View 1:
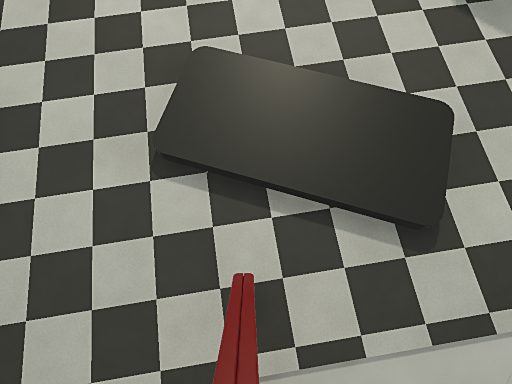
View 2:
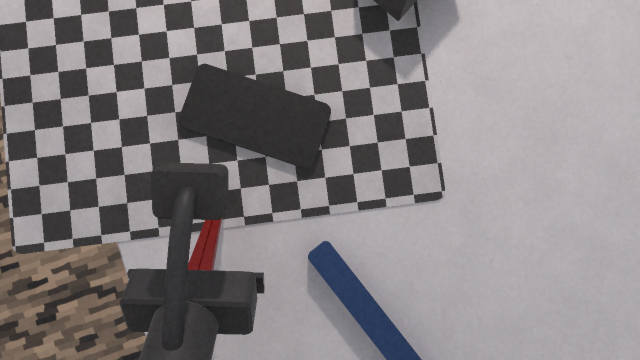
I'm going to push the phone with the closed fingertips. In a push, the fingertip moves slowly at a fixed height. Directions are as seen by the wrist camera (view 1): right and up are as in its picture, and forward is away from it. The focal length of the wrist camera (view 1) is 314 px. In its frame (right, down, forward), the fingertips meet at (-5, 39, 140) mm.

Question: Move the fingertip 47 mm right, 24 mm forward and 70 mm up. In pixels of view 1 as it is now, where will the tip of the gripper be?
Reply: (335, 131)

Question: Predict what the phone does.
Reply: It slides, and turns counterclockwise by about 25° (seen from above).
